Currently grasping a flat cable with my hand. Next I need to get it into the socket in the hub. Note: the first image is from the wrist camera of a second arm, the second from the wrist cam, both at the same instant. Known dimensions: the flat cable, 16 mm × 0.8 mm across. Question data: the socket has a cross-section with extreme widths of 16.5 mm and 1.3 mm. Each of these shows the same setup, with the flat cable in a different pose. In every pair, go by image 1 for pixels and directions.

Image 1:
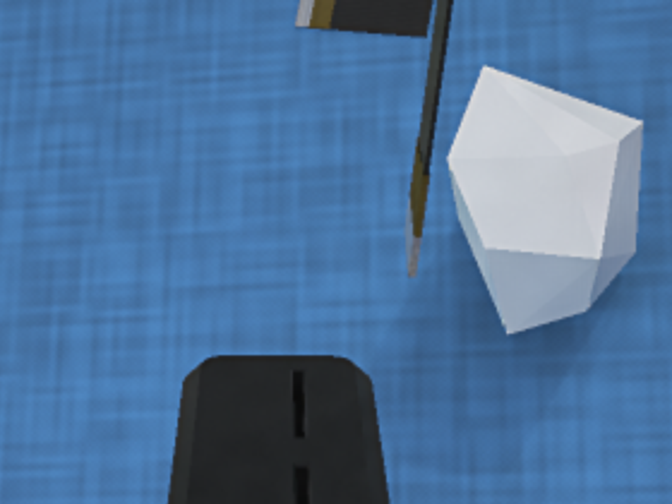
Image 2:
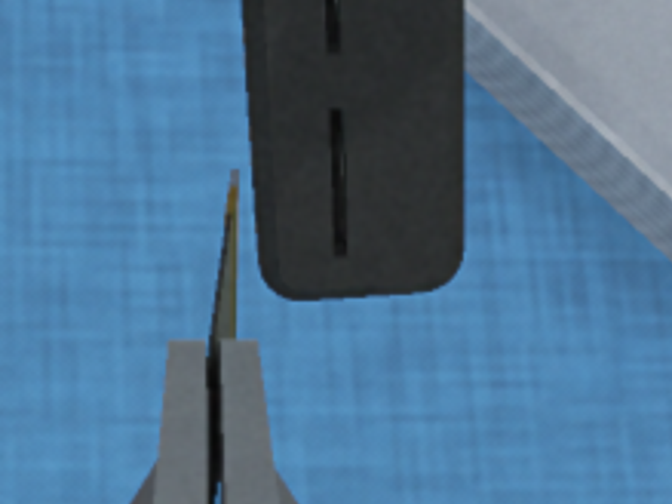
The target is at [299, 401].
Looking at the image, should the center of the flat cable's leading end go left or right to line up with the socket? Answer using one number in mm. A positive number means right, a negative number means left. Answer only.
-11.4
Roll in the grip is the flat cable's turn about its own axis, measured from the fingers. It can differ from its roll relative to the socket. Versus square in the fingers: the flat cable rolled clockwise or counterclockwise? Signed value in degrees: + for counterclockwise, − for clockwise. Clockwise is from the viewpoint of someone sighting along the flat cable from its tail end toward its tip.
0
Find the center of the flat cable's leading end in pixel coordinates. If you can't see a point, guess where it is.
[409, 252]
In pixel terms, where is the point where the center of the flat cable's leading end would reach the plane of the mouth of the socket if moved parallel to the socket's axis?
[399, 405]

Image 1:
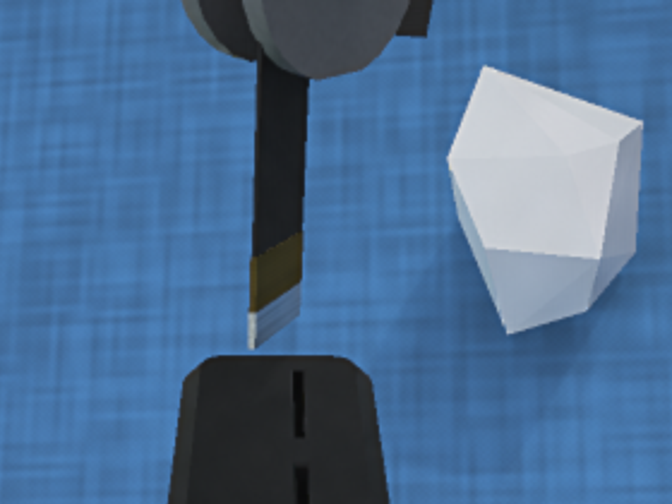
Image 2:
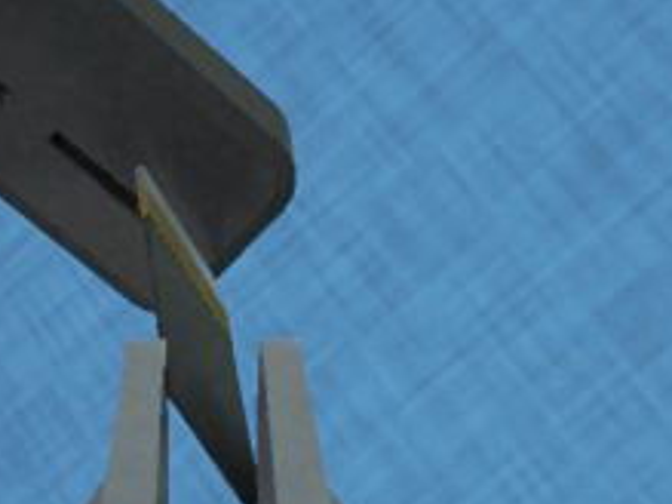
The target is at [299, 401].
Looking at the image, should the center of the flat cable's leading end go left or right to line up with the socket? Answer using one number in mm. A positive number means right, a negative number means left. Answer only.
2.8
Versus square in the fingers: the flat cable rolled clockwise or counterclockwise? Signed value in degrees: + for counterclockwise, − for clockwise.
28
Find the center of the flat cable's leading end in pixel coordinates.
[275, 330]
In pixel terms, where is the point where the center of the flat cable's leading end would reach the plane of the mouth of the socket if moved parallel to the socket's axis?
[275, 377]

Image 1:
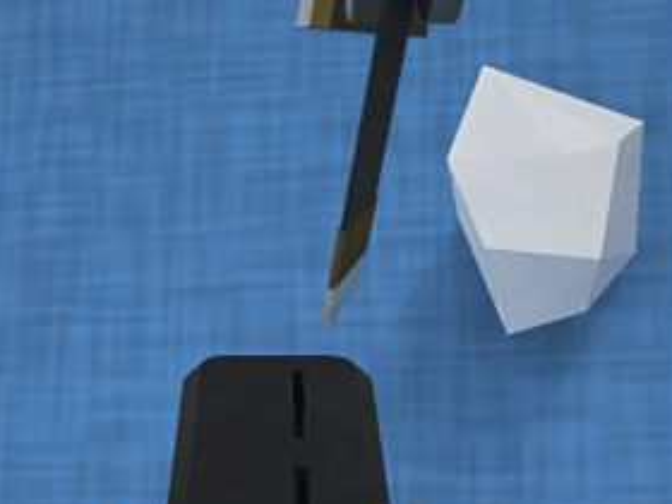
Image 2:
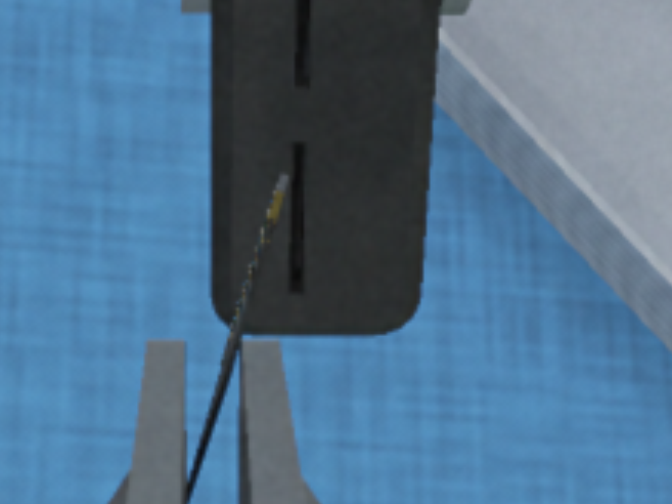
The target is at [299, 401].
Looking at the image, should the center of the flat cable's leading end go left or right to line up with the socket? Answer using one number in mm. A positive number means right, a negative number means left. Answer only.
-4.4
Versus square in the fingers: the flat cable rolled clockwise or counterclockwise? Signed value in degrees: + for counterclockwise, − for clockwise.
-16
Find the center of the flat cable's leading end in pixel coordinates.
[341, 304]
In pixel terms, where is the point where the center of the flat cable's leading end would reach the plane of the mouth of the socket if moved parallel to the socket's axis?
[337, 409]
